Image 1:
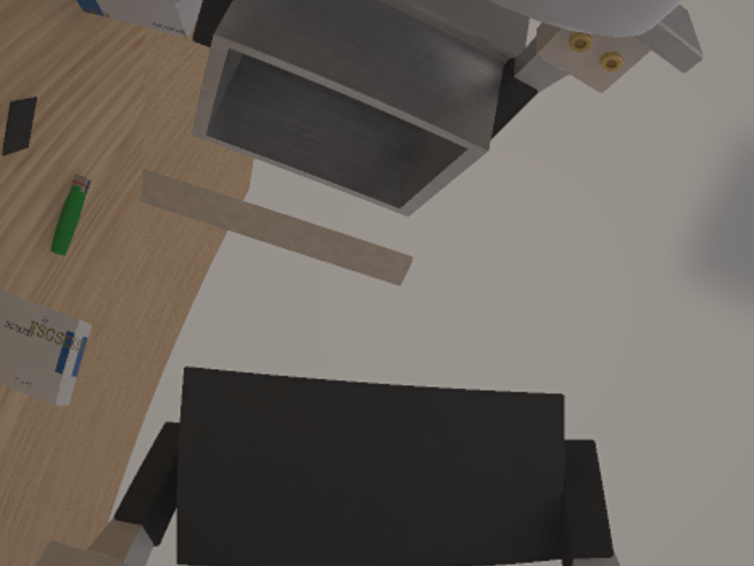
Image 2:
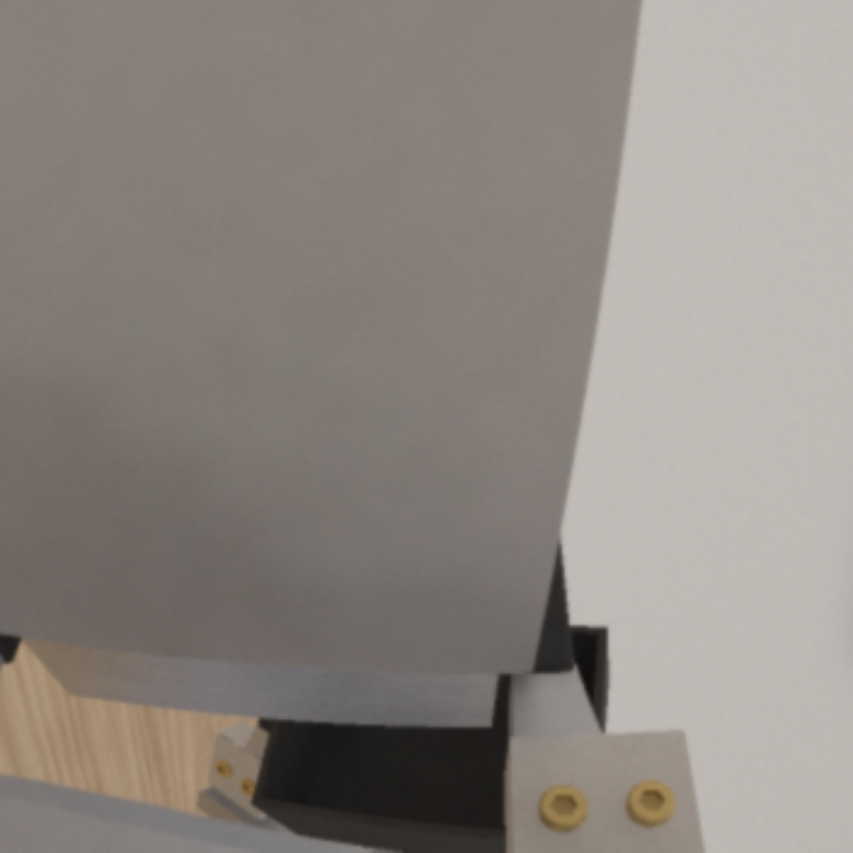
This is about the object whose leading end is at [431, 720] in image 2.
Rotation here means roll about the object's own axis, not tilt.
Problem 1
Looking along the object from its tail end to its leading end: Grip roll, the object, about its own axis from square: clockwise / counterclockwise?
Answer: clockwise
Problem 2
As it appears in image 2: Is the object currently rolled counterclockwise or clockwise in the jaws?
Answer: counterclockwise
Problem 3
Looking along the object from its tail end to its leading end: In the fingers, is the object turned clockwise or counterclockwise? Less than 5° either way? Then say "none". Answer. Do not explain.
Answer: clockwise
